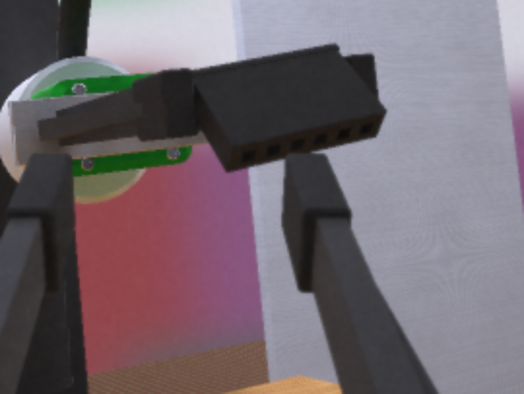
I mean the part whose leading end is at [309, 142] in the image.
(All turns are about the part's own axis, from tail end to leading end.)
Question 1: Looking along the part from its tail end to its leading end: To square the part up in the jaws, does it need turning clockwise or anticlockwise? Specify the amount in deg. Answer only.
anticlockwise, 4.1 degrees

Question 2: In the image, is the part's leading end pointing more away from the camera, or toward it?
toward
